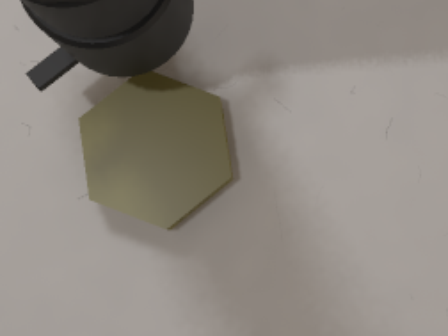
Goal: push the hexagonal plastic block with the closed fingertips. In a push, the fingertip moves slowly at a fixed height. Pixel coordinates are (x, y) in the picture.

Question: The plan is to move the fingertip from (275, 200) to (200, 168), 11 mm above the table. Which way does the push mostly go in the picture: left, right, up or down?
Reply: left

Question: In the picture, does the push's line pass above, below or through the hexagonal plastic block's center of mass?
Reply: Through it

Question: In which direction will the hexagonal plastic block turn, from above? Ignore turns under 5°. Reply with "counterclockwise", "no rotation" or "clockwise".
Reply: no rotation
